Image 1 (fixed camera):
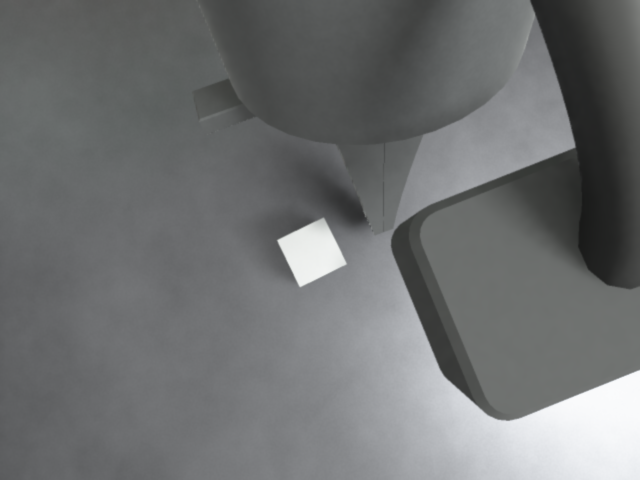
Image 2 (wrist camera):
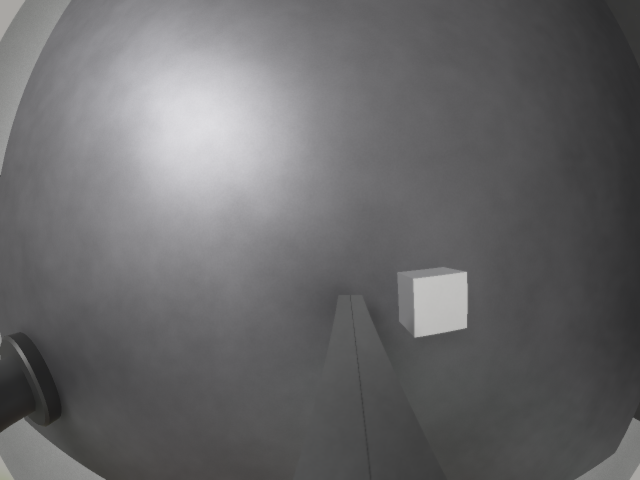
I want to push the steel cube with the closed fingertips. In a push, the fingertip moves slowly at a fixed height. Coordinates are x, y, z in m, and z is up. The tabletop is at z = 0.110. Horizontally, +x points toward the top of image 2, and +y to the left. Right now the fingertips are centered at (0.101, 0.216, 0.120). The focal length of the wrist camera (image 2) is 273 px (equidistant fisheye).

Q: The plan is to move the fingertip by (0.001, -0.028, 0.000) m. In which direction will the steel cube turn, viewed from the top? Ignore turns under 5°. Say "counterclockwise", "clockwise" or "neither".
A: neither

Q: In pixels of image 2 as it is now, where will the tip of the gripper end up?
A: (410, 299)
